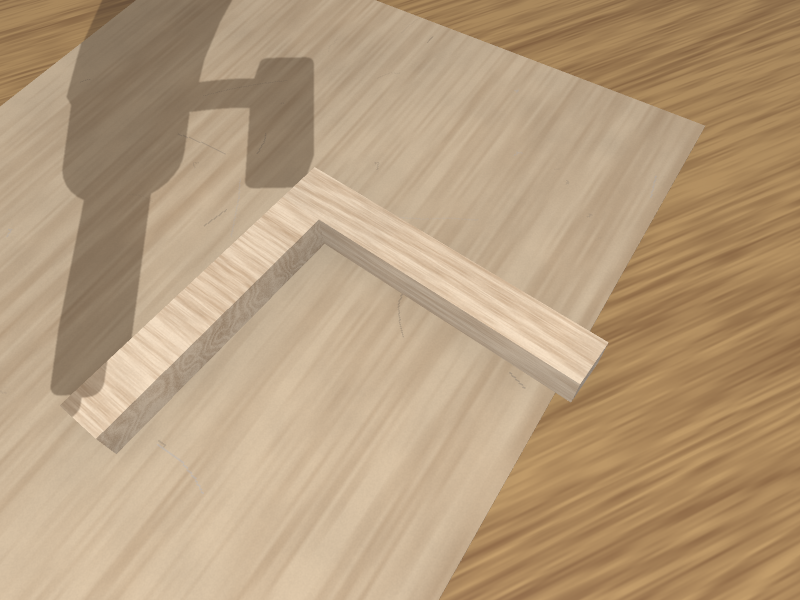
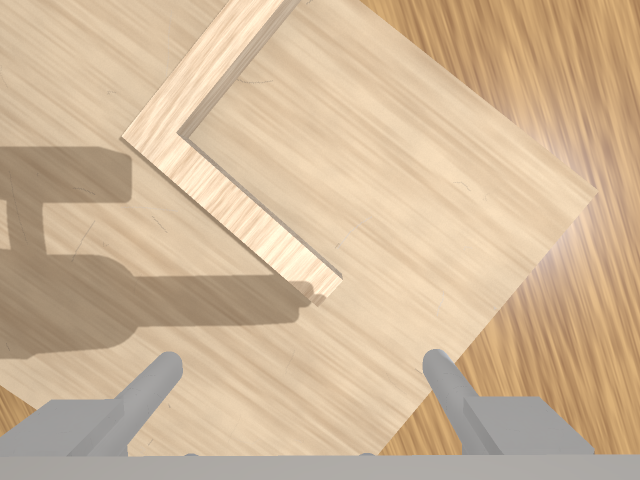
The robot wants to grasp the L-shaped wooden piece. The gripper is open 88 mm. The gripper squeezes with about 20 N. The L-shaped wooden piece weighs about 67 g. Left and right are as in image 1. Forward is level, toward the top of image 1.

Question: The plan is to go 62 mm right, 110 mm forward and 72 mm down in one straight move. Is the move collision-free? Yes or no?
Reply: Yes
